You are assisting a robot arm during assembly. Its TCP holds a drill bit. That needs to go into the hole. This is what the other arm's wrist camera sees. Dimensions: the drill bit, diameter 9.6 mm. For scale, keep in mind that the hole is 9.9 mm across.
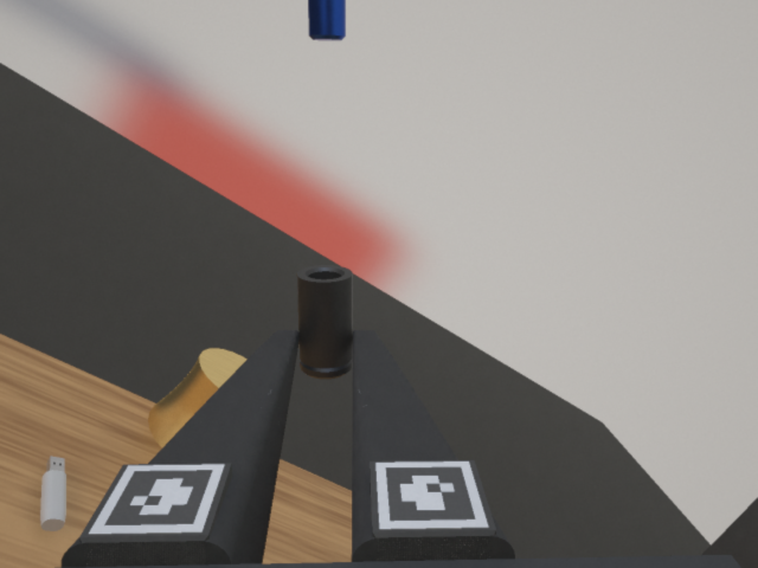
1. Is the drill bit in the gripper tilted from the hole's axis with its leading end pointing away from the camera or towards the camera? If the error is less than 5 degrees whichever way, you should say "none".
none

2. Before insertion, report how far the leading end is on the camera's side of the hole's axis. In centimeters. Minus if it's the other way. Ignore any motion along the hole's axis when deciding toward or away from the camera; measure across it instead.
0.00

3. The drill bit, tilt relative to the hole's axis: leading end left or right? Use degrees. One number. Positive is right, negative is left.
0
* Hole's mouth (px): [324, 273]
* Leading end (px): [327, 40]
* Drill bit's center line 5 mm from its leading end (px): [327, 19]
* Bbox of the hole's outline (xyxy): [308, 268, 341, 278]
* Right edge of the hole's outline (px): [341, 273]
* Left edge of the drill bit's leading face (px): [312, 39]
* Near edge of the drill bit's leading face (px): [327, 39]
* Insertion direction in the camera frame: [-0.01, 0.95, 0.33]
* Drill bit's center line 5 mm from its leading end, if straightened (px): [327, 19]
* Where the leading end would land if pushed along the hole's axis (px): [330, 273]
